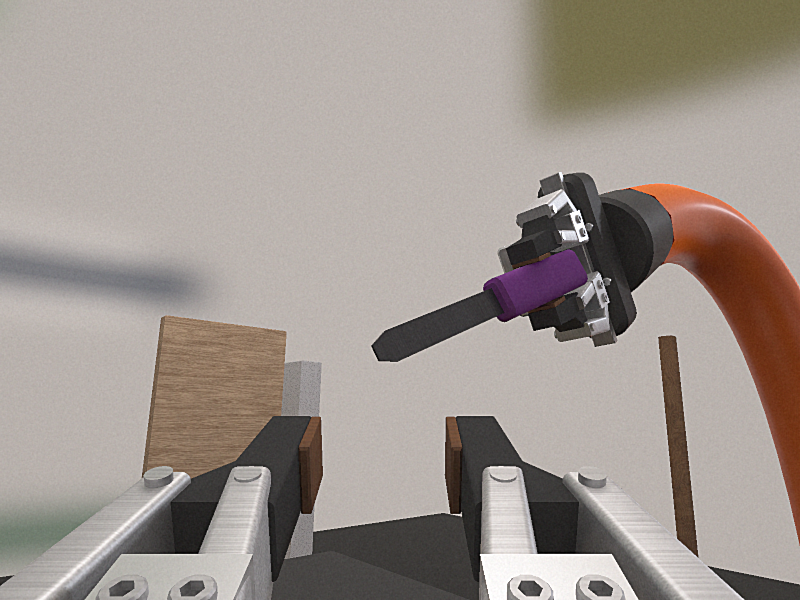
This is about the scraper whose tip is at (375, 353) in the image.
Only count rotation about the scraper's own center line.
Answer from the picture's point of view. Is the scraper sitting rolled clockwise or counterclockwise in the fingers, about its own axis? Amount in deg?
12° counterclockwise
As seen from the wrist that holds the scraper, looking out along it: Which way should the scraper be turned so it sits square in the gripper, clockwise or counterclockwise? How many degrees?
12° counterclockwise
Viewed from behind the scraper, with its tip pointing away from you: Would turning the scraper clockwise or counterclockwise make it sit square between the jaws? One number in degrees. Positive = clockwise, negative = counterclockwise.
-12
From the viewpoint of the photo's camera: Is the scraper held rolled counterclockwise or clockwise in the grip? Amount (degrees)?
12° counterclockwise
